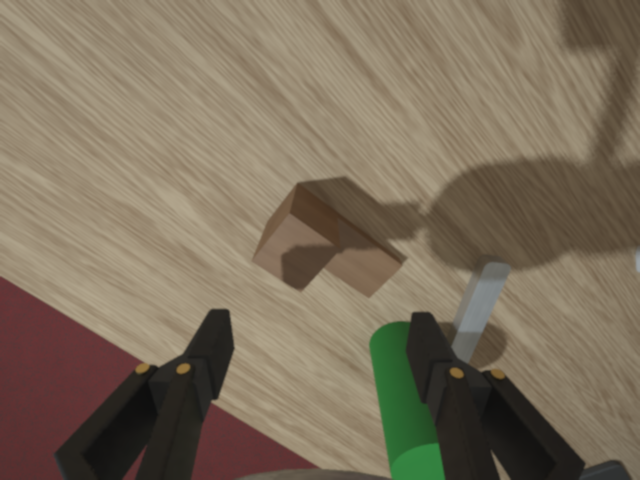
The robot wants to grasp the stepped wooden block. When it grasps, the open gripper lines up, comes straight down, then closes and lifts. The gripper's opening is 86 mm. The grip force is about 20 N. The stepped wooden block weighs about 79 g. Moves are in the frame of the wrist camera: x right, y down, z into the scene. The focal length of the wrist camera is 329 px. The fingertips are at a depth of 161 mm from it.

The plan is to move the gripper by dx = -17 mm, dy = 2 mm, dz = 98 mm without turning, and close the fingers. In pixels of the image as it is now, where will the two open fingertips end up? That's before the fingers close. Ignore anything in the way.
(244, 298) and (353, 300)

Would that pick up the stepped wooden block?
No.
